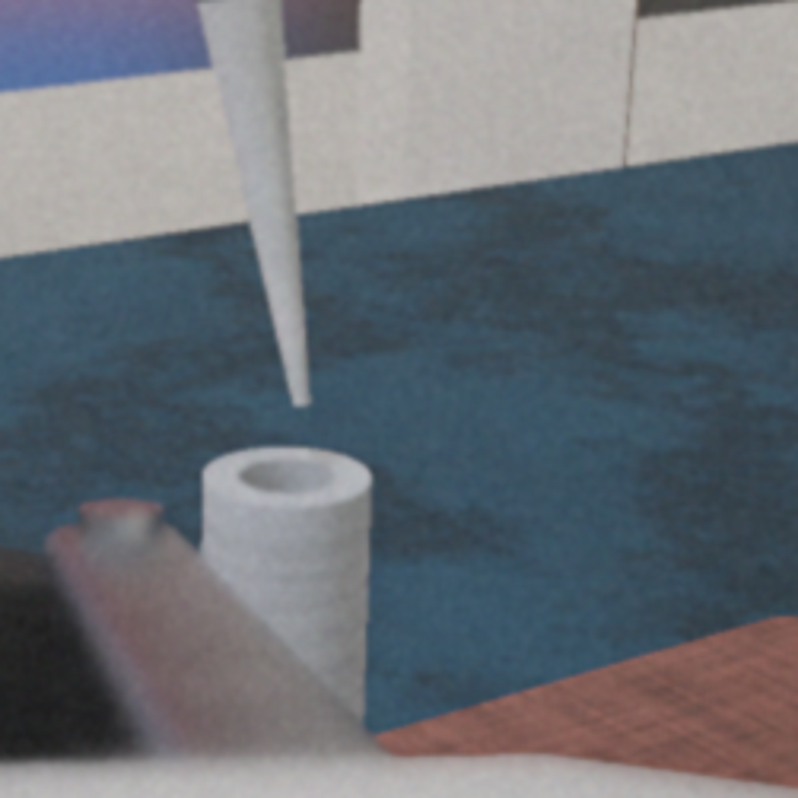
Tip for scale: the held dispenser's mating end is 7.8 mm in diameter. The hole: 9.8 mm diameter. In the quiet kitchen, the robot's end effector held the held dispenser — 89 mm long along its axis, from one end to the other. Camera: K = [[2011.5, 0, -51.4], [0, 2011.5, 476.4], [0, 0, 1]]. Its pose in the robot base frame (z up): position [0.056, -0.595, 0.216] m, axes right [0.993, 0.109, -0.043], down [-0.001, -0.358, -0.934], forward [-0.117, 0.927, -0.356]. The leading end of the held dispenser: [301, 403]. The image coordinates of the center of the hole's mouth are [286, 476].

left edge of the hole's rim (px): [237, 475]
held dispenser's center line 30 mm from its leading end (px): [255, 104]
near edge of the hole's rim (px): [286, 494]
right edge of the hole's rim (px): [335, 477]
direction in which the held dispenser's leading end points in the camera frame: [0.19, 0.95, 0.23]
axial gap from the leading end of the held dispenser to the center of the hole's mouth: 7.7 mm
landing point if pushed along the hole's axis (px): [300, 475]
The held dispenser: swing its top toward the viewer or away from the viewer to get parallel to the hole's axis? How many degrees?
toward, 6°
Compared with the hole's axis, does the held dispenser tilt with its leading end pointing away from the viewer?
no
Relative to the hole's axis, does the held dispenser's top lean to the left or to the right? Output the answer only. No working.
left
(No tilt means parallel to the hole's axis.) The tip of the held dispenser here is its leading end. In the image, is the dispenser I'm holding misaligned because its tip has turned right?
Yes
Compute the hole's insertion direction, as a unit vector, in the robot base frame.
[0.00, 0.00, -1.00]
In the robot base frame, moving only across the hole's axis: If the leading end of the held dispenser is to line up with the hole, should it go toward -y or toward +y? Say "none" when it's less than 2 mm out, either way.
none
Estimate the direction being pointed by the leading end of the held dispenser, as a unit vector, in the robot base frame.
[0.16, -0.10, -0.98]
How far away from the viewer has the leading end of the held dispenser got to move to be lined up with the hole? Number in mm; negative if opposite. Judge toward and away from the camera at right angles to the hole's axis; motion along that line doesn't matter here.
-0.3
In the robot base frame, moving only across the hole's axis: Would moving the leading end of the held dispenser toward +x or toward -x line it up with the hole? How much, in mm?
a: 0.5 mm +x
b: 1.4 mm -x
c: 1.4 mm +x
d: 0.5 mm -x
b
